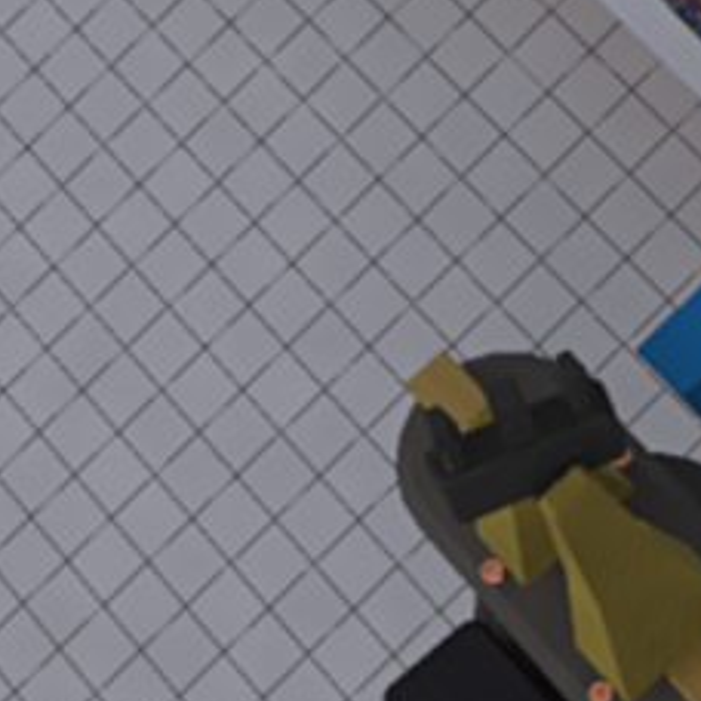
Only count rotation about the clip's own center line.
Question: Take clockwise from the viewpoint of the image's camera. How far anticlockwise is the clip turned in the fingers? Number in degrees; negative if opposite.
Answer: -19
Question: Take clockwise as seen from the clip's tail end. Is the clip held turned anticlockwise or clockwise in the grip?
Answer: Anticlockwise
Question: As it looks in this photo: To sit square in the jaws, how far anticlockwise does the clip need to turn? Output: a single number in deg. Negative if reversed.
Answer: +19
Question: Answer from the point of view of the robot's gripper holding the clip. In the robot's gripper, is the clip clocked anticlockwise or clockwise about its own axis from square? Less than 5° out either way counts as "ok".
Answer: Anticlockwise
